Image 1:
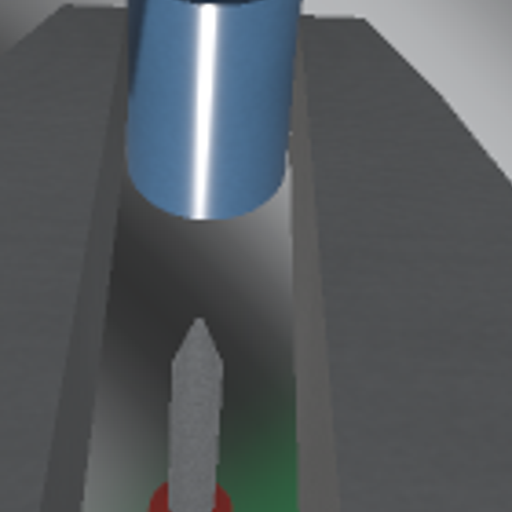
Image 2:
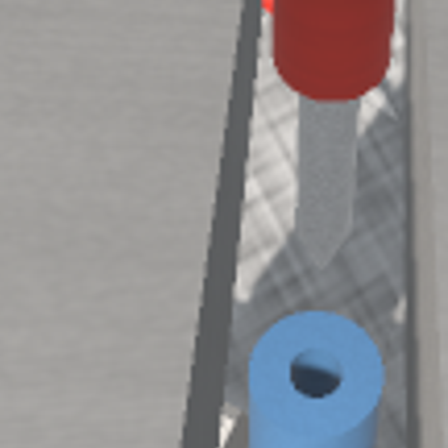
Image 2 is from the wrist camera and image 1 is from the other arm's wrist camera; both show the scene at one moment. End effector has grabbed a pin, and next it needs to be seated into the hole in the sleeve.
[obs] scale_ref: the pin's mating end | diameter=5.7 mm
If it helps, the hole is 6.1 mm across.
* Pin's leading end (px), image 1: (199, 320)
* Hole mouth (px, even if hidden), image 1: (206, 160)
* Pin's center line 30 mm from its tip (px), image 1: (192, 474)
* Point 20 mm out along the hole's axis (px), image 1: (200, 291)
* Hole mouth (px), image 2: (316, 373)
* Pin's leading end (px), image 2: (321, 265)
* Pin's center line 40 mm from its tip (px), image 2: (332, 41)
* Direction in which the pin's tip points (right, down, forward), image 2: [-0.02, 0.65, 0.76]
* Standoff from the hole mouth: 25.0 mm
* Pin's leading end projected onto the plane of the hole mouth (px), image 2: (316, 373)
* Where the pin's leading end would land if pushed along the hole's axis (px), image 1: (206, 160)

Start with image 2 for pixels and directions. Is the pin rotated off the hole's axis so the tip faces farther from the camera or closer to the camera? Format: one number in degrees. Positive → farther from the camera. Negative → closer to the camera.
0

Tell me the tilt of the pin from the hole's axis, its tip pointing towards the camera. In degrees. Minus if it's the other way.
0
